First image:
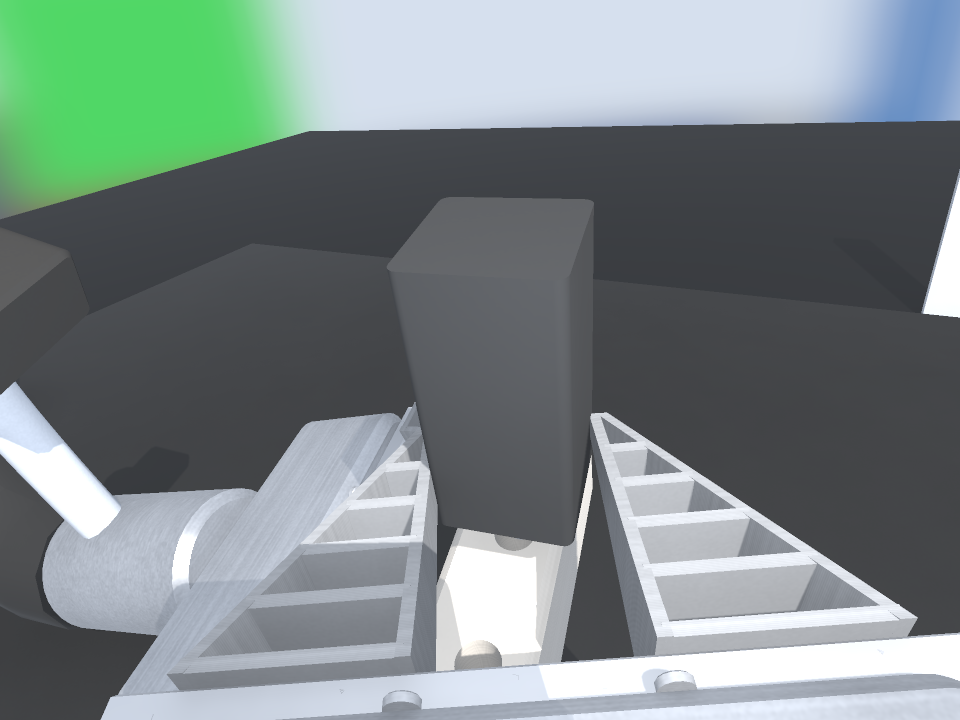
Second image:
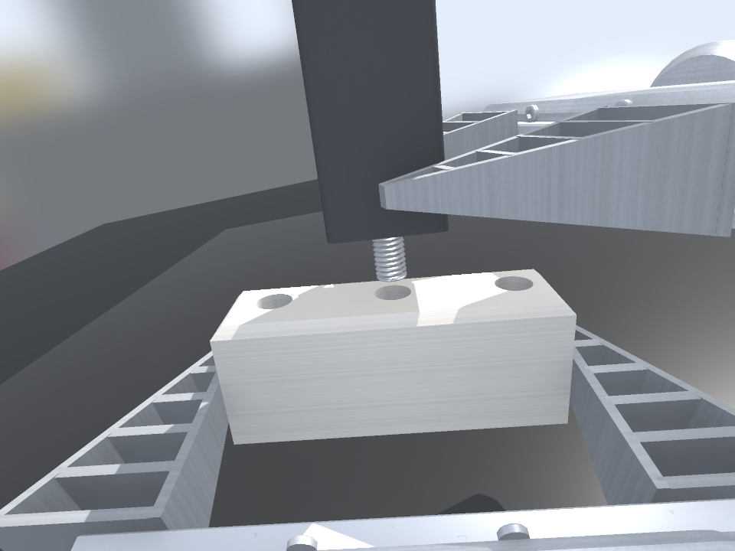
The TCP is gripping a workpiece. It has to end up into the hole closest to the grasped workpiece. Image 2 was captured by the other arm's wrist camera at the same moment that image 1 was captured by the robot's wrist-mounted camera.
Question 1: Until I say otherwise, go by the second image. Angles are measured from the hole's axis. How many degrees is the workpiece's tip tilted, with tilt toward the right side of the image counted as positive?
1.7°
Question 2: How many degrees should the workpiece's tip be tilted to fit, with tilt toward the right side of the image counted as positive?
-1.7°
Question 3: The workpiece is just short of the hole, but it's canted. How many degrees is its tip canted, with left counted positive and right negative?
-1.7°
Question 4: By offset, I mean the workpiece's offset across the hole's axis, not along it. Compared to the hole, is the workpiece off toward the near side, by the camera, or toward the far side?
Toward the far side, 2 mm.
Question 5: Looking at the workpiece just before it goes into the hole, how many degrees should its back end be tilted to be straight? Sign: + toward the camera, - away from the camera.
+1.6°
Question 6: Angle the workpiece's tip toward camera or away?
away
